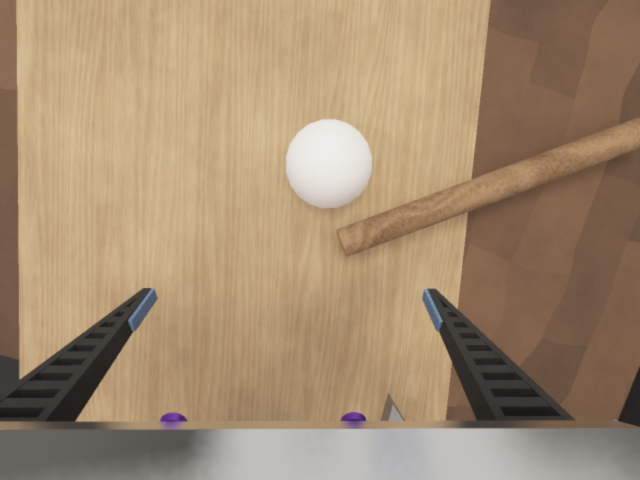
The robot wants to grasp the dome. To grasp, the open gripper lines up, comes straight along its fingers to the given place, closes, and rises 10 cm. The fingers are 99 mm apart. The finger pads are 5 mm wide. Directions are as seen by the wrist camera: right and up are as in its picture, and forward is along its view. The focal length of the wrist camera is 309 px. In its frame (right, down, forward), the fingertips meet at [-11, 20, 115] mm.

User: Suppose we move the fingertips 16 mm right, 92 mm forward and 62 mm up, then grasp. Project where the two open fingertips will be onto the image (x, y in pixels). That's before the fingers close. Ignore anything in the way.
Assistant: [253, 177] and [401, 178]

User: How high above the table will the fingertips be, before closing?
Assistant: 15 mm

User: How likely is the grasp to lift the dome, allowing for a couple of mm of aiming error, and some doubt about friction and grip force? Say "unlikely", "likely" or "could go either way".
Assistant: could go either way
